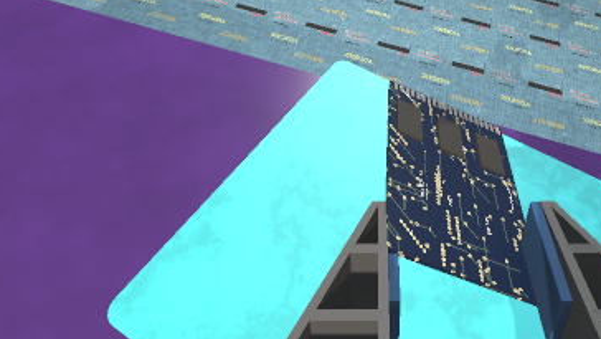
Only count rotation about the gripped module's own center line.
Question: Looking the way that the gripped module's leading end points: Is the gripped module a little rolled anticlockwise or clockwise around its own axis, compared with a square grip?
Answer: Clockwise
